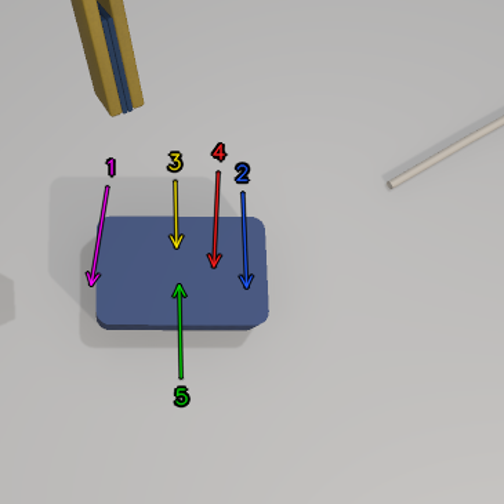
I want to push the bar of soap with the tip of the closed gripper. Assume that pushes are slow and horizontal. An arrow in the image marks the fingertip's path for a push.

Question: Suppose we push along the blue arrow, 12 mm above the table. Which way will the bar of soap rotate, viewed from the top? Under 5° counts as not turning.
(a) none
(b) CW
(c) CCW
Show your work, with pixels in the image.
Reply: The push goes from (242, 192) to (246, 287).
In the image, it goes mostly down.
The center of mass is at (178, 274).
The push's line passes right of the center of mass.
Pushing down, right of the center of mass, turns it clockwise.
Answer: b
